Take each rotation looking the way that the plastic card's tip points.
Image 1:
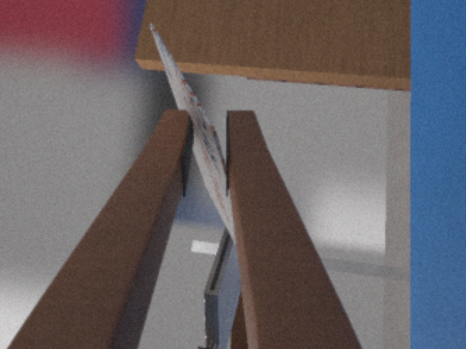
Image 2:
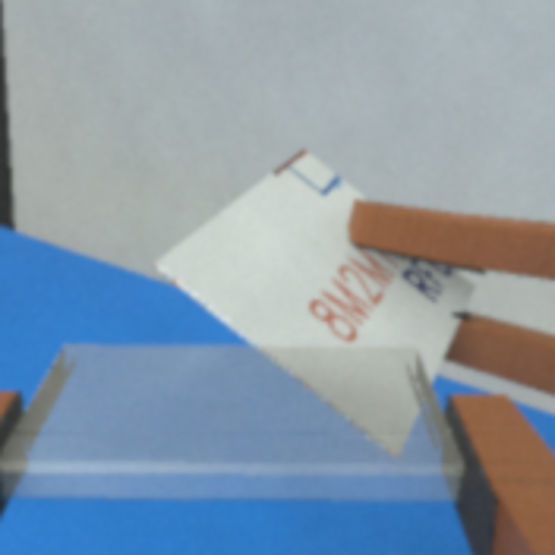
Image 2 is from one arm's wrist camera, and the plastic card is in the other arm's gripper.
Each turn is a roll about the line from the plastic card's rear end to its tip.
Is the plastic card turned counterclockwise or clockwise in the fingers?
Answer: counterclockwise
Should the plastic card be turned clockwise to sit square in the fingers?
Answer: yes
